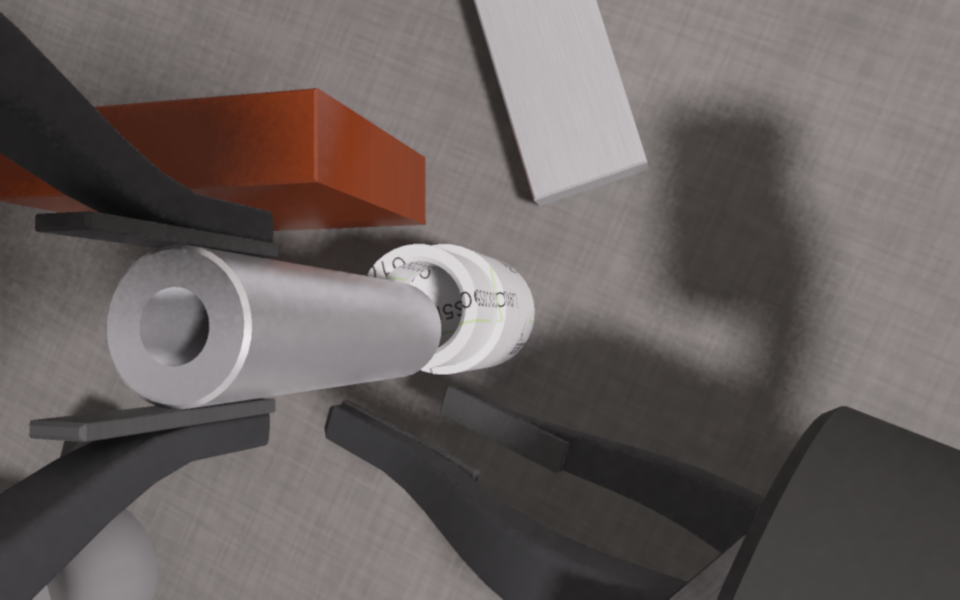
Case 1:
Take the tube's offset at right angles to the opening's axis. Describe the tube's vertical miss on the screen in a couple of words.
Too far down
